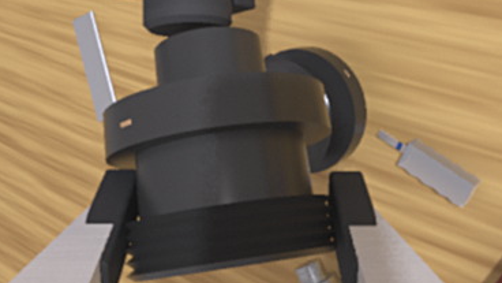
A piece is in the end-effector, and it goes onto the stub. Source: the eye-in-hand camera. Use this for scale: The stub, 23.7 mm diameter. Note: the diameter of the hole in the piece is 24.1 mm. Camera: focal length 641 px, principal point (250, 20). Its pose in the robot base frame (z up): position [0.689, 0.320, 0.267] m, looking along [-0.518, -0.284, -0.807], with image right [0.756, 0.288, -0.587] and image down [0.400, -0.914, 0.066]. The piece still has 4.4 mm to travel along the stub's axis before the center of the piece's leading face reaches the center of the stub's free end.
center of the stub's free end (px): (187, 30)
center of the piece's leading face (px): (207, 45)
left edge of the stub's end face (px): (149, 31)
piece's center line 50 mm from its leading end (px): (232, 245)
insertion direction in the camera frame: [-0.04, -0.98, 0.22]
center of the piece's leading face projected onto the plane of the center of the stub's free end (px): (206, 29)
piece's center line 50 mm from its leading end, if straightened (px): (213, 246)
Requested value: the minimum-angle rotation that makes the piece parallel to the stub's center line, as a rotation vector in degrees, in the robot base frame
[3, 0, -9]
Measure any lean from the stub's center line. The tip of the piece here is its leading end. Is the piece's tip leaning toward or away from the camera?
It's leaning away from the camera.
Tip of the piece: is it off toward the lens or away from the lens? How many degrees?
Away from the lens, 8°
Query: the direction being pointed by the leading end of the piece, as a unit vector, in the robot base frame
[-0.66, 0.71, -0.26]
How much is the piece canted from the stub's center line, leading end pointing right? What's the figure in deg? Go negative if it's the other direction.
-5
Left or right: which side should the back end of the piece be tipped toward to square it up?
Left
